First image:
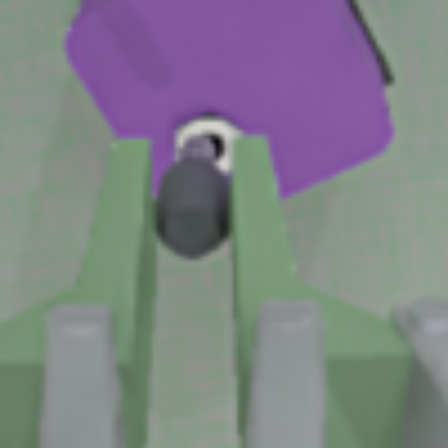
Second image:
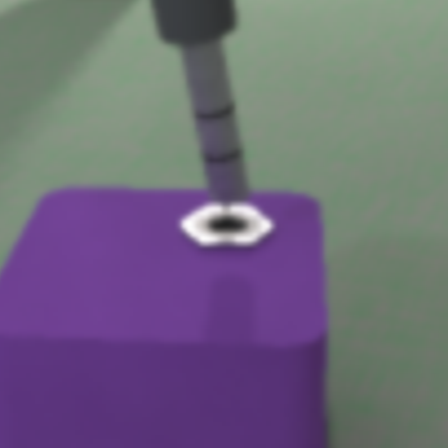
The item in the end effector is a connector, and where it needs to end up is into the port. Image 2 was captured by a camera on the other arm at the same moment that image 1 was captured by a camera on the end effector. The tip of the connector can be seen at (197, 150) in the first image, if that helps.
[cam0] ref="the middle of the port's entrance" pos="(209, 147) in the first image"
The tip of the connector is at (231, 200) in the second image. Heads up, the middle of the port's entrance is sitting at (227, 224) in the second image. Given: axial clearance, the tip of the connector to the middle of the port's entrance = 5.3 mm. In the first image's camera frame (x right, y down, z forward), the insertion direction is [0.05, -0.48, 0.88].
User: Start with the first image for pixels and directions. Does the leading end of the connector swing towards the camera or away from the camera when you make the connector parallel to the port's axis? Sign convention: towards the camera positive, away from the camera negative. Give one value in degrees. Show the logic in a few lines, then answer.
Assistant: If it were straight, the connector would be seen about 26° from end-on
It's seen about 13° from end-on
Its tail end leans 26 - 13 = 13° towards the camera, so its leading end points away from the camera
Final answer: 13
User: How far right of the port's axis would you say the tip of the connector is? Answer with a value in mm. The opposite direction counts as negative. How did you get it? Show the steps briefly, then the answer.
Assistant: Leading end at (197, 150), port at (209, 147)
Gap along the axis ≈ 5.3 mm
Pushed straight in, it lands at (198, 138)
Its miss has a component of 11.7 px left
Scale that way ≈ 5.3 px/mm
Offset = 11.7 / 5.3 = 2.2 mm
Final answer: -2.2
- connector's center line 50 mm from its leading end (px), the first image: (192, 230)
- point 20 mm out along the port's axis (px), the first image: (203, 197)
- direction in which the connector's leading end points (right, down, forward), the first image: [0.01, -0.28, 0.96]
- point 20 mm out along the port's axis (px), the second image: (226, 106)
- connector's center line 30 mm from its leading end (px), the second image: (197, 27)
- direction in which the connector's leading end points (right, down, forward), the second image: [0.18, 0.90, 0.41]
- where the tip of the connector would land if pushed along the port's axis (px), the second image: (231, 232)
